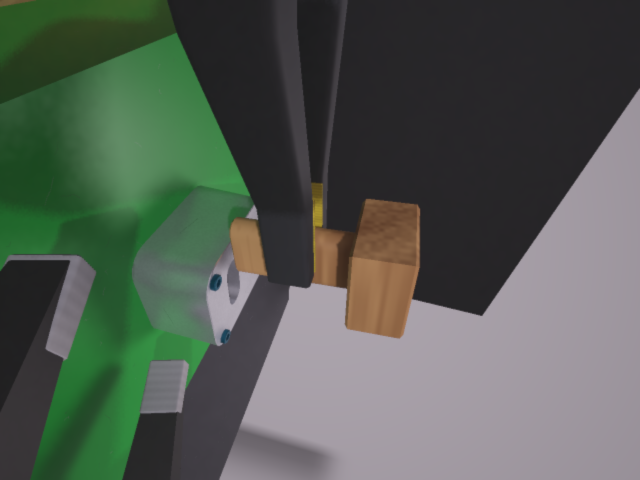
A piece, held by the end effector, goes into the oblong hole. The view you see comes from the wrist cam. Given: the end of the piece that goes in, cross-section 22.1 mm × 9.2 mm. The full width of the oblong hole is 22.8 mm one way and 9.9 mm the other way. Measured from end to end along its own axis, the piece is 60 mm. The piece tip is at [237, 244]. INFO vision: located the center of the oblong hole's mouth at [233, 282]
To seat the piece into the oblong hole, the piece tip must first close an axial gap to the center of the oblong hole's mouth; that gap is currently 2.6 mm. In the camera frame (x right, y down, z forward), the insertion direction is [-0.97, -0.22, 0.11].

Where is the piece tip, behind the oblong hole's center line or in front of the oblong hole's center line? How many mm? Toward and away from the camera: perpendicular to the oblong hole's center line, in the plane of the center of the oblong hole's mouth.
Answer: In front, 15.3 mm
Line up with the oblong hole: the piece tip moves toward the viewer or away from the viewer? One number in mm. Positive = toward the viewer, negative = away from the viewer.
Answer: -15.3
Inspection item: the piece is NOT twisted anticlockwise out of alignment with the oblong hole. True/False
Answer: True
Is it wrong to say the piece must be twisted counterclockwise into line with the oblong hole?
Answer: No
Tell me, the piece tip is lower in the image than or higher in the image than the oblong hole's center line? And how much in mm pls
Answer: Higher, 13.7 mm
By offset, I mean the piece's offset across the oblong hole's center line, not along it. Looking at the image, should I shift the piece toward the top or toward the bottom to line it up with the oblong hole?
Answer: Shift it toward the bottom of the image.
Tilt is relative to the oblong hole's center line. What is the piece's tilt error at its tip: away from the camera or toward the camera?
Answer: The tip is off by 4° away from the camera.
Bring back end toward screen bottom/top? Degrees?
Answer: Toward screen bottom, 4°
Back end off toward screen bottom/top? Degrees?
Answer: Toward screen top, 4°
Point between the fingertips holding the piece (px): [298, 259]
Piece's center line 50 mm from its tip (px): [379, 265]
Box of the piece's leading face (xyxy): [229, 219, 243, 268]
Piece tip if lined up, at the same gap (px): [240, 283]
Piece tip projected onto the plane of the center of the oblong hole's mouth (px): [230, 243]
